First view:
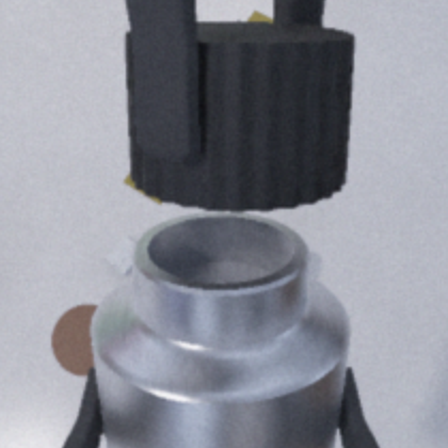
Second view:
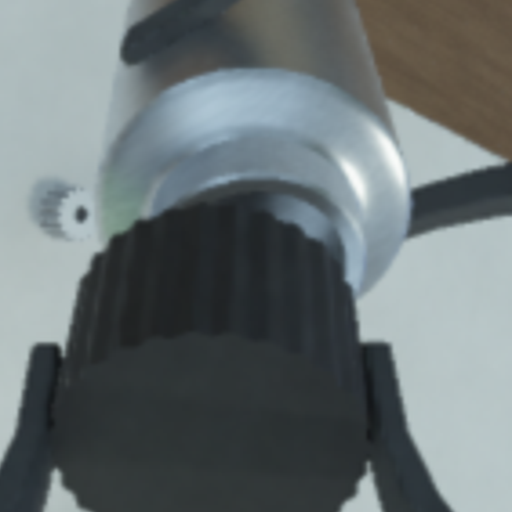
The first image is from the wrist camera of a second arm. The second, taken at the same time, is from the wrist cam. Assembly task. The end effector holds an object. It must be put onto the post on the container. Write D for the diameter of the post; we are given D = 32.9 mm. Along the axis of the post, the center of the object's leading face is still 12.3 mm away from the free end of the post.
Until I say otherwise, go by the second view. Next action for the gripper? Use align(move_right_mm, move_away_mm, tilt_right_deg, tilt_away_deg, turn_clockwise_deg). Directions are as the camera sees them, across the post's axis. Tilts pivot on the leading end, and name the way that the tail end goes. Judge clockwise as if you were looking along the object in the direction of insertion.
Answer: align(6.1, 0.2, 2, -1, 0)

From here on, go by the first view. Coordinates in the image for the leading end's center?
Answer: (238, 173)

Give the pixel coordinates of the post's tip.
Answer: (220, 246)

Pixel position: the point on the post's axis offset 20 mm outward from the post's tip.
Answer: (220, 142)

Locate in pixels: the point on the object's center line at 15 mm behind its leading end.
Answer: (239, 92)

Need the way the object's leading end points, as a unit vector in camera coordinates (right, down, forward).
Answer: [0.00, 0.88, 0.48]

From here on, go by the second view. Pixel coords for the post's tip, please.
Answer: (256, 269)

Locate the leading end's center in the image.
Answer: (215, 320)

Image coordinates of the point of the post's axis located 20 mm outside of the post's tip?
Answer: (262, 354)

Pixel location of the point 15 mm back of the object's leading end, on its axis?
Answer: (212, 393)

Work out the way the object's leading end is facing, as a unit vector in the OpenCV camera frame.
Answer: [0.00, -0.57, 0.82]

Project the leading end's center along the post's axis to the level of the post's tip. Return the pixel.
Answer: (214, 269)

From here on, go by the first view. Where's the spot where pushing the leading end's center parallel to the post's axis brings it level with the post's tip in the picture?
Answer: (237, 234)
